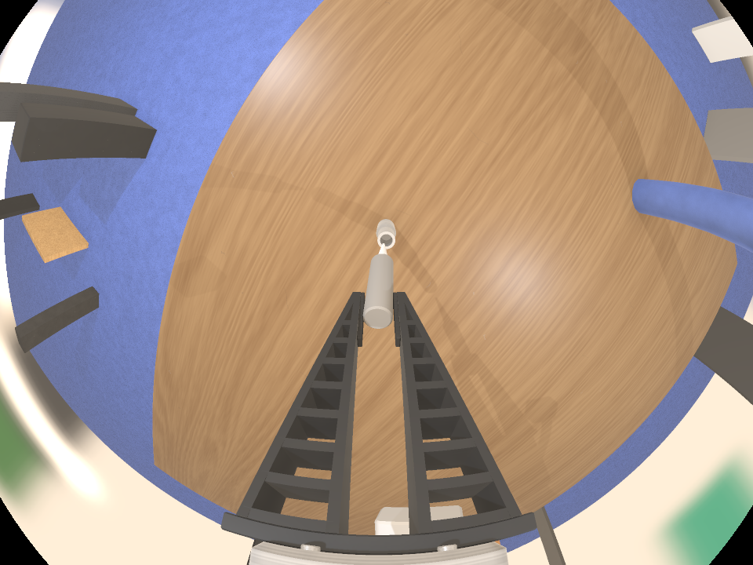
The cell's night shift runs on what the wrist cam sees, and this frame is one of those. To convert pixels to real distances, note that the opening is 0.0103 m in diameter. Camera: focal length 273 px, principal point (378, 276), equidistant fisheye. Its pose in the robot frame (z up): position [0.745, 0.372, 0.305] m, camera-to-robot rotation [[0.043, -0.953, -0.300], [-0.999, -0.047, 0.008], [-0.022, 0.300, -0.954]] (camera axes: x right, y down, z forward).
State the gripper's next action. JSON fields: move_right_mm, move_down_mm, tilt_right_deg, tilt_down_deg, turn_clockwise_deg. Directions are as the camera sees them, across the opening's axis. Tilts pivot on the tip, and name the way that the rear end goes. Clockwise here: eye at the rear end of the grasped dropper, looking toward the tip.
{"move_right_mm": 2.2, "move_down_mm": -0.7, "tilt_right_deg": 2, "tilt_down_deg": -15, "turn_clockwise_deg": 0}
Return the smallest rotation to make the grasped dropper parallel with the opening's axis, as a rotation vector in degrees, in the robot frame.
[1, 15, 0]
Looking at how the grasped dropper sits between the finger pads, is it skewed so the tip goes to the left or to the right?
Right
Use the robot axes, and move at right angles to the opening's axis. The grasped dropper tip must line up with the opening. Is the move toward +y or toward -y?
-y
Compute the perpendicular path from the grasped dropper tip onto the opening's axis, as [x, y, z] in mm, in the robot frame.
[0.8, -2.2, 0.0]
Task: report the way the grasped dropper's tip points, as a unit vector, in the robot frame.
[0.26, -0.02, -0.97]
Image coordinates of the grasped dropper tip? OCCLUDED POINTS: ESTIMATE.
(383, 244)
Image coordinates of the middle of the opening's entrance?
(386, 240)
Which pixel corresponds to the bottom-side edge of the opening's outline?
(386, 246)
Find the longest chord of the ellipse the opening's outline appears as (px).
12 px
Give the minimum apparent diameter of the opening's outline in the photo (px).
12 px
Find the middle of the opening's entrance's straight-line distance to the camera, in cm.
22.5 cm
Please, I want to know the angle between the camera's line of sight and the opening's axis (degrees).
10°
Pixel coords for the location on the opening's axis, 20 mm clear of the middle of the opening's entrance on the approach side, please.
(386, 244)
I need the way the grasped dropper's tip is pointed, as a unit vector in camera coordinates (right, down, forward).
[0.05, -0.53, 0.84]
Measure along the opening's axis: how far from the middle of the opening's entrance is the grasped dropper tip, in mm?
Unclear when looking along the axis: roughly 10 to 33 mm. A side view would help.
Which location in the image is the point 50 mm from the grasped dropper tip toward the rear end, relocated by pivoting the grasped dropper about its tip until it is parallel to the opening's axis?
(383, 260)
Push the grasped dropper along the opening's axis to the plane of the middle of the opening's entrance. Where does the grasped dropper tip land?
(383, 241)
